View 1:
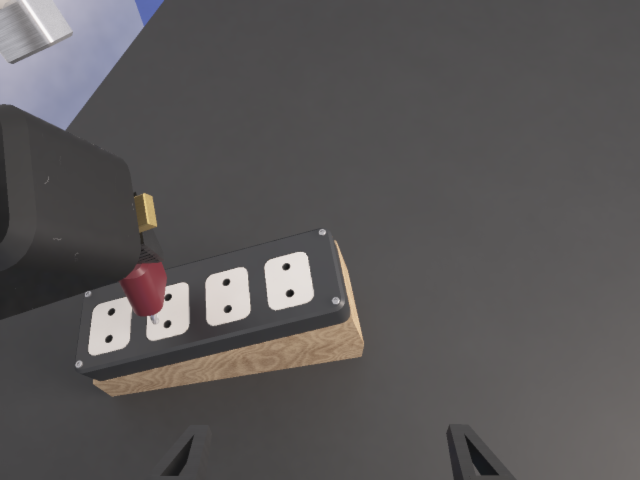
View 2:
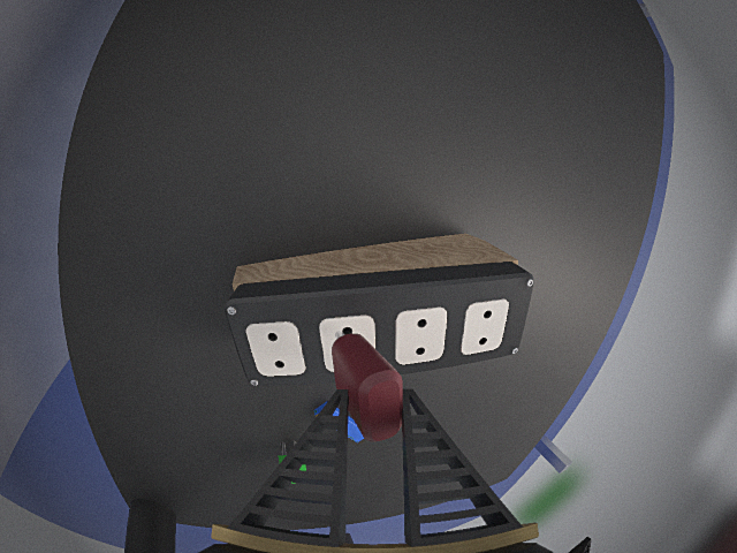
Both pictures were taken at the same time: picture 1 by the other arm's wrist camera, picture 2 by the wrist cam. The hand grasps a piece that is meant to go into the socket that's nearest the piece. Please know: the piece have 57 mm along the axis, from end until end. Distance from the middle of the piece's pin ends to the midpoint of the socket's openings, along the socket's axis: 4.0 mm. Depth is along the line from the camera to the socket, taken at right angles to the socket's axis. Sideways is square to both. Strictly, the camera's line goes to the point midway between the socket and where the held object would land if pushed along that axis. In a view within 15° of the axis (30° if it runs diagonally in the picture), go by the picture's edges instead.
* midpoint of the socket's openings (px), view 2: (348, 345)

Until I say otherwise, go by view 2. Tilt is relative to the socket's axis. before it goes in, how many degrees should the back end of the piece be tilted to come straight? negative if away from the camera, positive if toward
-10°

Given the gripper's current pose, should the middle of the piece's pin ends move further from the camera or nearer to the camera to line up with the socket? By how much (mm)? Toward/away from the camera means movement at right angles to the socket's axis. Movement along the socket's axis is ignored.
further, 0.3 mm

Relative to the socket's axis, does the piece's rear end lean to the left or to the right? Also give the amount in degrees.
right, 15°
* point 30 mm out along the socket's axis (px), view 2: (352, 383)
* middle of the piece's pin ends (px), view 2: (340, 350)
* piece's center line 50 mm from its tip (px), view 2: (377, 403)
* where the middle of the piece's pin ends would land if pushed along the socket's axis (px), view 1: (161, 311)
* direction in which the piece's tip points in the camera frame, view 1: [-0.02, 0.67, 0.74]
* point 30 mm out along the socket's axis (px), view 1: (142, 291)
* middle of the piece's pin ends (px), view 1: (157, 309)
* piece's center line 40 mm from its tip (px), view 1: (140, 270)
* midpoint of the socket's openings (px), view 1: (167, 310)
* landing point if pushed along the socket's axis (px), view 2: (340, 346)

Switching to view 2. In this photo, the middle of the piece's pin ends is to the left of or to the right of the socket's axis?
left

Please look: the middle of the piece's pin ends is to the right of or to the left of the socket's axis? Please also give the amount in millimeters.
left, 4.7 mm

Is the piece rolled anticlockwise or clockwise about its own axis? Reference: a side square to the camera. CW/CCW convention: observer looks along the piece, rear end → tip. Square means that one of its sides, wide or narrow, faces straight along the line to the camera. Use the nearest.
clockwise

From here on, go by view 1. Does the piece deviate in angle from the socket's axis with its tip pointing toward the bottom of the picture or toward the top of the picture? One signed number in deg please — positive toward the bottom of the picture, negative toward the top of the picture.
17

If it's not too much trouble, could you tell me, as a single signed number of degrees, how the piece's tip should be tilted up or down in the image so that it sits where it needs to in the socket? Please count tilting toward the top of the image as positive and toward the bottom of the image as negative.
+17°

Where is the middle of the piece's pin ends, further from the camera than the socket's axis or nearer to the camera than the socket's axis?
further

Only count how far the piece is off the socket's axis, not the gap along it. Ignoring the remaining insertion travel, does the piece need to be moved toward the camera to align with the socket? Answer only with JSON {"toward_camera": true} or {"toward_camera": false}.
{"toward_camera": true}
